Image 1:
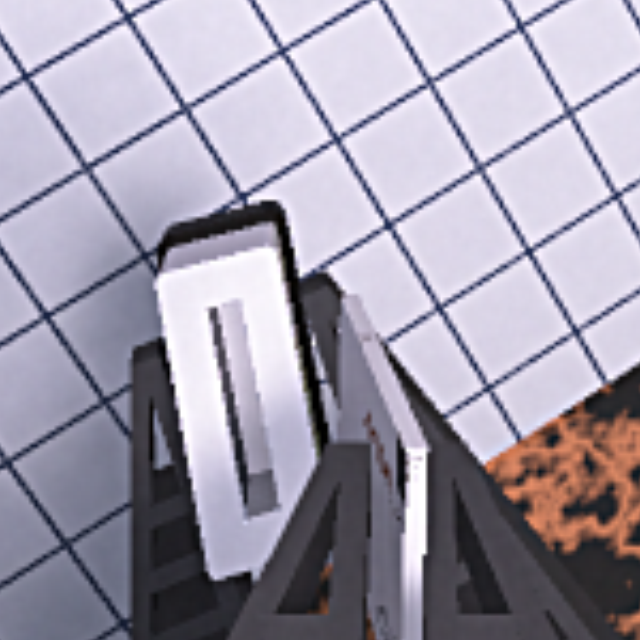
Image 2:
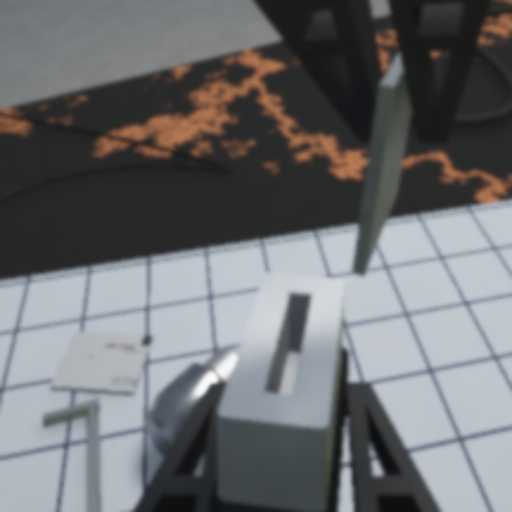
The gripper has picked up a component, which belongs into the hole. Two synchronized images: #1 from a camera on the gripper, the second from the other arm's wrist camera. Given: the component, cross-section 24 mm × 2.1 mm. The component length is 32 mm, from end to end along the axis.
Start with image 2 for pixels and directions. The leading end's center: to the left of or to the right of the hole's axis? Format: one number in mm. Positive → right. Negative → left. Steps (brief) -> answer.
Leading end at [376, 230], hole at [291, 336]
Gap along the axis ≈ 18.3 mm
Pushed straight in, it lands at [372, 328]
Its miss has a component of 80.8 px right
Scale that way ≈ 5.86 px/mm
Offset = 80.8 / 5.86 = 13.8 mm
Final answer: 13.8
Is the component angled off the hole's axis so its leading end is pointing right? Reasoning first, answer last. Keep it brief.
Leading end at [376, 230]
20 mm back along its center line: [393, 125]
If it were straight, that would be at [381, 115]
The difference has a component of 10.8 px right
At about 6.29 px/mm, that's 10.8 / 6.29 = 1.7 mm
Its back end leans asin(1.7 / 20) = 5° that way, so its leading end points left
Final answer: no
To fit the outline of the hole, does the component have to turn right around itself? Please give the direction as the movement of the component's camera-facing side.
yes
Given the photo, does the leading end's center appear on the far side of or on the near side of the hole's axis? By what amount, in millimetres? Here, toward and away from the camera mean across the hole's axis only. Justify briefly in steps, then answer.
Image 2: leading end at [376, 230], hole at [291, 336]
Image 1: leading end at [347, 398], hole at [243, 409]
Let g be the gap along the axis, d the offset away from image 2's camera, and s the offset to the right in image 2
s ≈ 13.8 mm
In image 2 it looks 16.3 mm out along the axis: 0.81 g + 0.58 d - 0.04 s = 16.3
In image 1 it looks -1.2 mm out along the axis: 0.34 g - 0.89 d - 0.31 s = -1.2
Solving: g = 18.3 mm, d = 3.5 mm
Final answer: far side, 3.5 mm
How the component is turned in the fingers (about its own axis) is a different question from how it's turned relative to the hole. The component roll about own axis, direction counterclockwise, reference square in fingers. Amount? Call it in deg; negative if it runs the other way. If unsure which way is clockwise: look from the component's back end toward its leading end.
-1
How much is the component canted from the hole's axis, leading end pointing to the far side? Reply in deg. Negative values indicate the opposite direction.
10
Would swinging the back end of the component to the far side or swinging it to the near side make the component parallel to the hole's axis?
far side
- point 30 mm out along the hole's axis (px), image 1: [234, 520]
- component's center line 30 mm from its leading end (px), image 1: [409, 570]
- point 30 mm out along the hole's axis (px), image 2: [294, 168]
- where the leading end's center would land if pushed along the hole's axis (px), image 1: [338, 346]
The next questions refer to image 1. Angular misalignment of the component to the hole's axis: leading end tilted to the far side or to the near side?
near side
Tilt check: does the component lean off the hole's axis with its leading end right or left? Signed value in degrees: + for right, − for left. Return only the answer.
-7
